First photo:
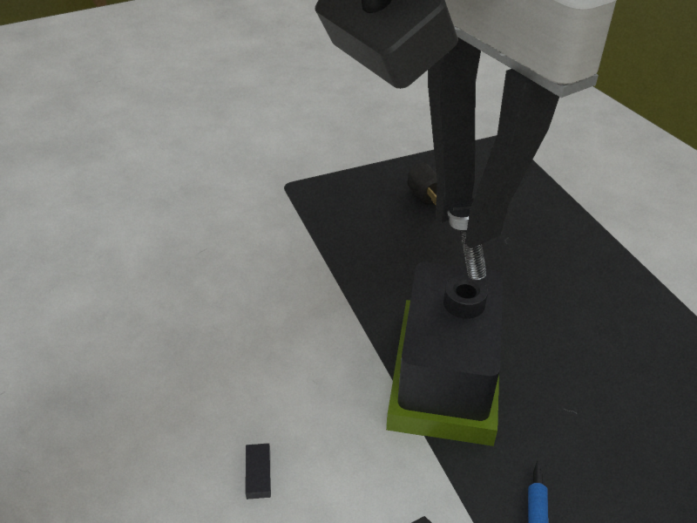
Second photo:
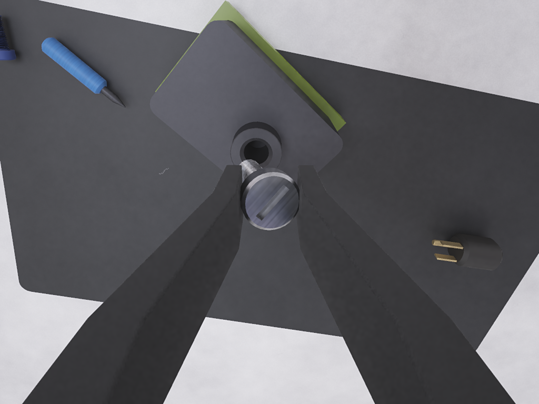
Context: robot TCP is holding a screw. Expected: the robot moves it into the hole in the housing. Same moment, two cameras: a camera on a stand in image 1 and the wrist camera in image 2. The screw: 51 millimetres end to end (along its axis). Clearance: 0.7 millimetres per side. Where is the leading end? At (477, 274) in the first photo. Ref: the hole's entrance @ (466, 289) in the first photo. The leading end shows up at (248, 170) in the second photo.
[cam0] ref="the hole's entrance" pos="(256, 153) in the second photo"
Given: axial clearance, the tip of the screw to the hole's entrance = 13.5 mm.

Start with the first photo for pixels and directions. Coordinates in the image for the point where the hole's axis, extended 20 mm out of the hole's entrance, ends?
(470, 266)
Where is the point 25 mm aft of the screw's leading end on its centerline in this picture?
(472, 243)
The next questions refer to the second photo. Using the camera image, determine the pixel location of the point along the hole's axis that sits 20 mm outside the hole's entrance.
(254, 167)
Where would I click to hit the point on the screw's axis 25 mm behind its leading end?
(258, 183)
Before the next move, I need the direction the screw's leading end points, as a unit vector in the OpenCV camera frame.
[-0.22, -0.31, 0.93]
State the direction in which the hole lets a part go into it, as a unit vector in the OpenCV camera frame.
[0.01, -0.45, 0.89]
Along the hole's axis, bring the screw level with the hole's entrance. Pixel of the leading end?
(250, 161)
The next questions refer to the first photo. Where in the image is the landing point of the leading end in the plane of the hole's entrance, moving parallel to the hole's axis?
(474, 289)
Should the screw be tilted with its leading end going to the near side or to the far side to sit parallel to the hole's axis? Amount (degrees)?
far side, 3 deg
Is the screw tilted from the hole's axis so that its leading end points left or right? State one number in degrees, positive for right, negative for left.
+15
